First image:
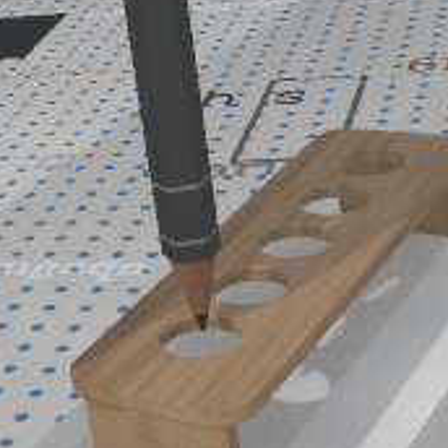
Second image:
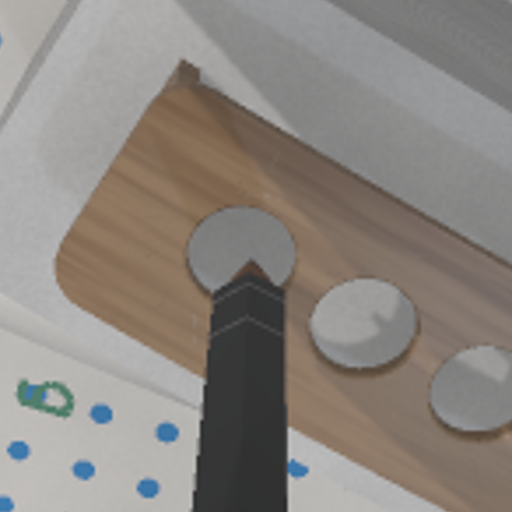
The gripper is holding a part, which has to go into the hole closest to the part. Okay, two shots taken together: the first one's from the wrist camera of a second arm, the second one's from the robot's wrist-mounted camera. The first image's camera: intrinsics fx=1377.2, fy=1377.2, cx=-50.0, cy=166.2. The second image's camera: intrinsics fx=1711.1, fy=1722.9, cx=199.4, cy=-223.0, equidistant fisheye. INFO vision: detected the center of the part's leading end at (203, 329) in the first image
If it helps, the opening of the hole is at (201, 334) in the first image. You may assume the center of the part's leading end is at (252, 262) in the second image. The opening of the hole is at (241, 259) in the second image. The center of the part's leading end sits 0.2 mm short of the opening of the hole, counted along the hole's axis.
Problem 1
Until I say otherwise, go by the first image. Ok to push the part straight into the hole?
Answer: Yes. It's lined up and straight, so slide it straight in.
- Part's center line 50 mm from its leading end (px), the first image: (162, 47)
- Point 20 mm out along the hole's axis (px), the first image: (185, 227)
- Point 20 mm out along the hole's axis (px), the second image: (237, 324)
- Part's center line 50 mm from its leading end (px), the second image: (243, 452)
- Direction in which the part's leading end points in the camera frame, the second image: [0.04, -0.10, 0.99]
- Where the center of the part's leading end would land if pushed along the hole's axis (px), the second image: (252, 262)
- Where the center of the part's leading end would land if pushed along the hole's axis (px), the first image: (203, 330)
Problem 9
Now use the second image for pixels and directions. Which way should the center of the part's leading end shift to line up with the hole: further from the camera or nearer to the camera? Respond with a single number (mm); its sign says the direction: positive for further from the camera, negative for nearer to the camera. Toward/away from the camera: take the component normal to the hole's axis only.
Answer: -0.3
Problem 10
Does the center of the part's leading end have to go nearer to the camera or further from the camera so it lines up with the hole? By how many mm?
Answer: Nearer, 0.3 mm
